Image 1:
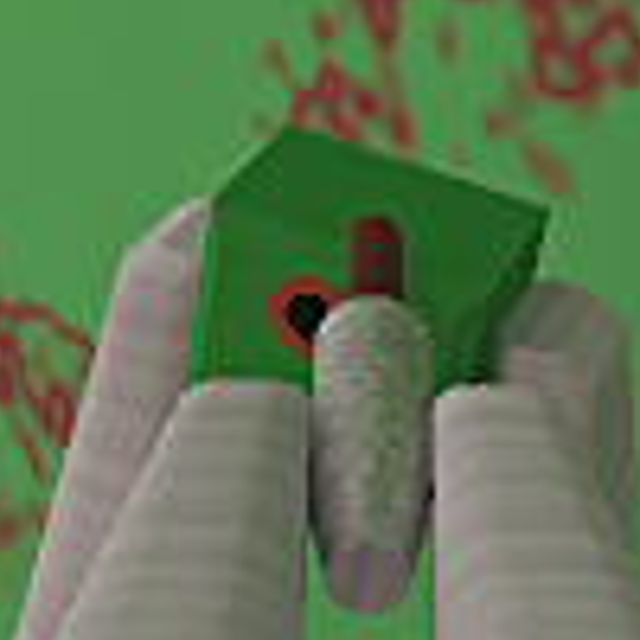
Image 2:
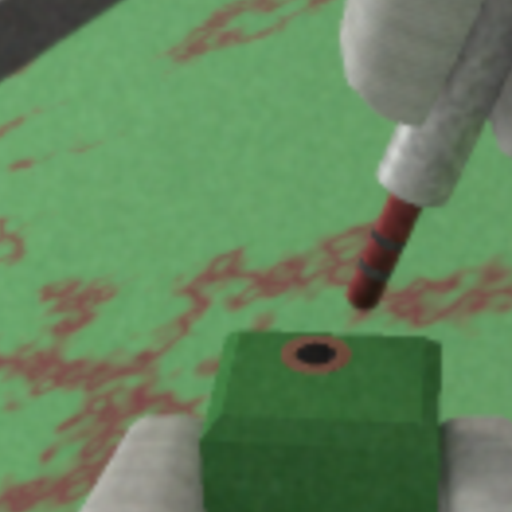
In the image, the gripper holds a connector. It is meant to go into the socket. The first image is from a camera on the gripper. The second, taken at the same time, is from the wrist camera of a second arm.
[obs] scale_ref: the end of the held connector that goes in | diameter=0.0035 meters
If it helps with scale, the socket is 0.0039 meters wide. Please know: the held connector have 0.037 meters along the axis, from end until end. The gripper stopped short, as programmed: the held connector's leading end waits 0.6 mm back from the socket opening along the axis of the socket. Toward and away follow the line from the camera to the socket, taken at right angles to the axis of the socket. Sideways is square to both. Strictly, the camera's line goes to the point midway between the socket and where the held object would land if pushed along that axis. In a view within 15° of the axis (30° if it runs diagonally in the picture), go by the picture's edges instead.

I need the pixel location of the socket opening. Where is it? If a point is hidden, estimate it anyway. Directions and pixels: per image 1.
(311, 317)
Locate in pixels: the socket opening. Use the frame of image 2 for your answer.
(315, 354)
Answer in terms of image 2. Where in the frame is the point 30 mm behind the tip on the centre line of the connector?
(482, 33)
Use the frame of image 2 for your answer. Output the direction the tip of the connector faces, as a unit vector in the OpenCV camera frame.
[-0.35, 0.78, 0.53]
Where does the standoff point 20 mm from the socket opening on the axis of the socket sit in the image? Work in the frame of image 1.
(190, 460)
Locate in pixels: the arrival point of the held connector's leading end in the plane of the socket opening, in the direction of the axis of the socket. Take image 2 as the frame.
(359, 308)
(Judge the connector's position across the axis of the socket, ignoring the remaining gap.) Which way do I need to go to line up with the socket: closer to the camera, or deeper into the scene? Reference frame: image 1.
Deeper into the scene.
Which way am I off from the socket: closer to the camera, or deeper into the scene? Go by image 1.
Closer to the camera.
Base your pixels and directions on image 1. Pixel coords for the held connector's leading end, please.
(376, 232)
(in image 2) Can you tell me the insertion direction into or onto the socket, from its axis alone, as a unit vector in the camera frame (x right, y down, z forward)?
[0.00, 0.85, 0.53]
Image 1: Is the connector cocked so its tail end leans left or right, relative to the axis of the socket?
Right
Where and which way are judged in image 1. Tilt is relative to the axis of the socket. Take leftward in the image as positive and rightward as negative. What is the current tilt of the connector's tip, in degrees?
19°
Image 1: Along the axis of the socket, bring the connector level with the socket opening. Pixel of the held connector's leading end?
(379, 229)
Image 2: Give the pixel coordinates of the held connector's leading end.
(359, 303)
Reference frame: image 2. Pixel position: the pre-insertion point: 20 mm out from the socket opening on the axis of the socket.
(314, 160)
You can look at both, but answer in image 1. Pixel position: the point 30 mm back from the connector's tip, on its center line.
(370, 501)
